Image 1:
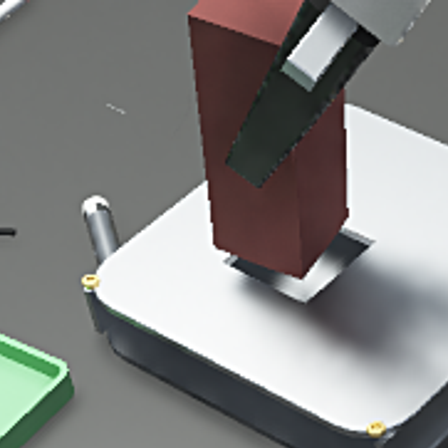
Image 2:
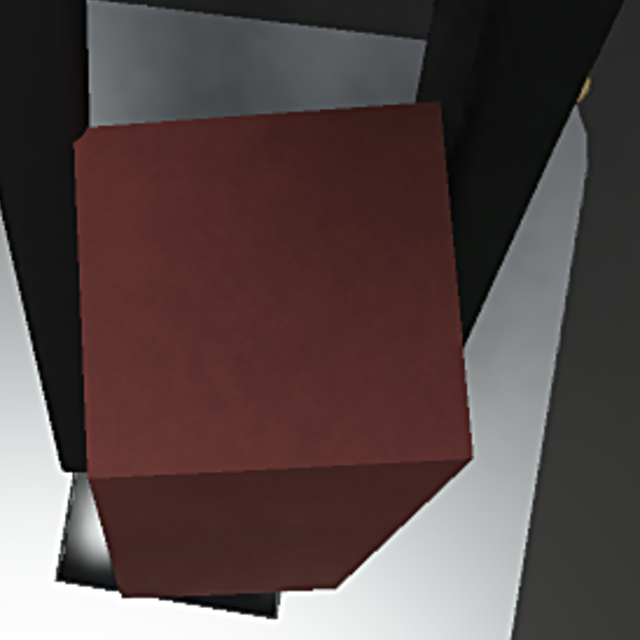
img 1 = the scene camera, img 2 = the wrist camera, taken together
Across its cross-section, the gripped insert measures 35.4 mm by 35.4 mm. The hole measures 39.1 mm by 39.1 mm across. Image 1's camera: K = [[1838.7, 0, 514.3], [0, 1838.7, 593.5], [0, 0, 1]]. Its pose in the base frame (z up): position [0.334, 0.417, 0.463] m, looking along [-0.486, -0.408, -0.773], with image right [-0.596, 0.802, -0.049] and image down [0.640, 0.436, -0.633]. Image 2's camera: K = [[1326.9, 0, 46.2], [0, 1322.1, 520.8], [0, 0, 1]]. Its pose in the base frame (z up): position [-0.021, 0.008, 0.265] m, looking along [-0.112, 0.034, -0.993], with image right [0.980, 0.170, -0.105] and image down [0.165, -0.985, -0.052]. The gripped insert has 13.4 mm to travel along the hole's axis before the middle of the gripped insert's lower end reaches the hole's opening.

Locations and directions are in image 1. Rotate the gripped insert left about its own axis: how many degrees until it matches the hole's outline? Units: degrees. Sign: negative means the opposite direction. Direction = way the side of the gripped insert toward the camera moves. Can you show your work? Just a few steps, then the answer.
Across its lower end, its midline runs from (238, 217) to (325, 248)
Matched to the hole, that would run from (244, 210) to (319, 255)
So it's rolled about 13° right
Answer: 13
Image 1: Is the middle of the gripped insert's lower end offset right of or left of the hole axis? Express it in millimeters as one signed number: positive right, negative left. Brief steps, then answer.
Lower end at (281, 232), hole at (299, 251)
Gap along the axis ≈ 13.4 mm
Pushed straight in, it lands at (287, 261)
Its miss has a component of 13.4 px left
Scale that way ≈ 2.75 px/mm
Offset = 13.4 / 2.75 = 4.9 mm
Answer: -4.9
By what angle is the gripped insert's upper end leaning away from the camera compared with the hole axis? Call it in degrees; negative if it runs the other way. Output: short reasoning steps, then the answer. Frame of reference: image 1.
If it were straight, the gripped insert would be seen about 51° from end-on
It's seen about 46° from end-on
Its upper end leans 51 - 46 = 5° toward the camera, so its lower end points away from the camera
Answer: -5
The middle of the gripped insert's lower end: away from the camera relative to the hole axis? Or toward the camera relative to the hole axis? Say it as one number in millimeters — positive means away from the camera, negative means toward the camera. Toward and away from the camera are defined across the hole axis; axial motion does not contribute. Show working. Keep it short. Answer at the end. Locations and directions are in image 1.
Lower end at (281, 232), hole at (299, 251)
Gap along the axis ≈ 13.4 mm
Pushed straight in, it lands at (287, 261)
Its miss has a component of 8.0 px toward the camera
Scale that way ≈ 1.78 px/mm
Offset = 8.0 / 1.78 = 4.5 mm
Answer: -4.5
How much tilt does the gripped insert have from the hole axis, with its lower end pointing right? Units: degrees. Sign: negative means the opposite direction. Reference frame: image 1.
-5
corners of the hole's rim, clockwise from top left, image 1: (223, 262), (293, 204), (374, 241), (304, 301)
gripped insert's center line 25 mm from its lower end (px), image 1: (278, 179)
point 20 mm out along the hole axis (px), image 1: (291, 208)
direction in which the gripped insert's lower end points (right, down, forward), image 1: [-0.05, 0.58, 0.81]
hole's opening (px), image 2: (183, 490)
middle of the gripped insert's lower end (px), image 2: (222, 490)
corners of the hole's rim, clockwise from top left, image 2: (94, 366), (310, 400), (274, 616), (57, 579)
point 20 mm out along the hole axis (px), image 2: (182, 481)
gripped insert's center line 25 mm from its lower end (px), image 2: (229, 458)
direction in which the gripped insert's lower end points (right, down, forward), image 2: [0.09, 0.17, 0.98]
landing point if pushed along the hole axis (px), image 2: (220, 496)
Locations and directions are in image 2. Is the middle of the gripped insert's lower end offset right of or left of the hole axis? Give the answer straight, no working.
right
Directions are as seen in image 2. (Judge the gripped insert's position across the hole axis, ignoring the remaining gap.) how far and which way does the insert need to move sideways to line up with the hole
6.5 mm left
